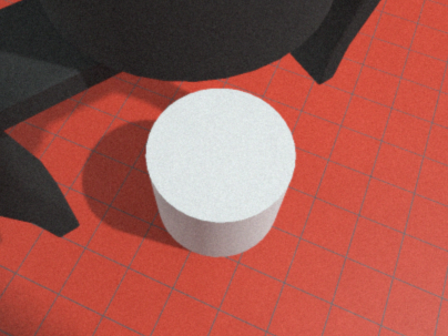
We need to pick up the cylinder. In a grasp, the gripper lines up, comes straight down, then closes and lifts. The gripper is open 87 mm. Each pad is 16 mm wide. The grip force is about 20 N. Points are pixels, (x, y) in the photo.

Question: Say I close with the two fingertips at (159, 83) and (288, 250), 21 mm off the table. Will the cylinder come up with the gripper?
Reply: Yes.
